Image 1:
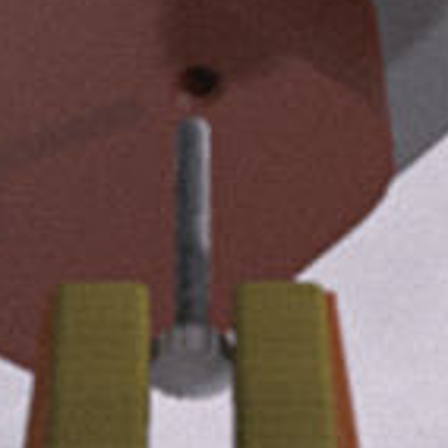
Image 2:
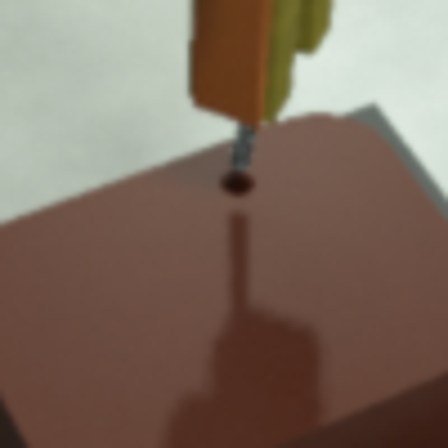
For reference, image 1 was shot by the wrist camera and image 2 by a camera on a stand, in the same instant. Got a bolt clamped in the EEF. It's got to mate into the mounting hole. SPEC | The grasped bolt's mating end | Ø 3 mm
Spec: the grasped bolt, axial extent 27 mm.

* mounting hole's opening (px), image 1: [197, 87]
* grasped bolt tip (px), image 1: [192, 128]
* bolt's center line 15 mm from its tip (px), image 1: [191, 258]
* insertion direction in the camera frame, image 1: [-0.01, -0.74, 0.68]
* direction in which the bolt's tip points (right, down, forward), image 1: [0.00, -0.79, 0.61]
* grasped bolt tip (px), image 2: [240, 163]
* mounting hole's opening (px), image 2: [237, 183]
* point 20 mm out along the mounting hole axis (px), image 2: [241, 88]
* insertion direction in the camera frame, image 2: [-0.09, 0.71, 0.69]
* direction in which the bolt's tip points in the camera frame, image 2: [-0.17, 0.68, 0.72]
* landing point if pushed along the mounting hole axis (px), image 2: [239, 186]
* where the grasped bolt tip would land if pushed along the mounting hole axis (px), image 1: [192, 91]
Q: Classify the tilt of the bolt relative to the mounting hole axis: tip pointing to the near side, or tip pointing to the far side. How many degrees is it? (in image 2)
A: 2 deg to the far side
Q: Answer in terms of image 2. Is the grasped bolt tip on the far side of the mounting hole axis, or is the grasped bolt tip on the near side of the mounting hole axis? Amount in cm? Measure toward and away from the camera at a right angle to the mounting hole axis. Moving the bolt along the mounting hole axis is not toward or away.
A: 0.07 cm to the near side
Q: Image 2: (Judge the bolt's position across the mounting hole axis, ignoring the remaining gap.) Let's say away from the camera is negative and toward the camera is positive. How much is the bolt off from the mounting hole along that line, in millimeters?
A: +0.7 mm
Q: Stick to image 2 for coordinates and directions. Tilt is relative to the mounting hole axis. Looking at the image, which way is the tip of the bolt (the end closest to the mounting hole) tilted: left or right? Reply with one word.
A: left
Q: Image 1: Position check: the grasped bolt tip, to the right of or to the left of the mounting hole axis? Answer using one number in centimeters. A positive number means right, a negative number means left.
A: -0.05
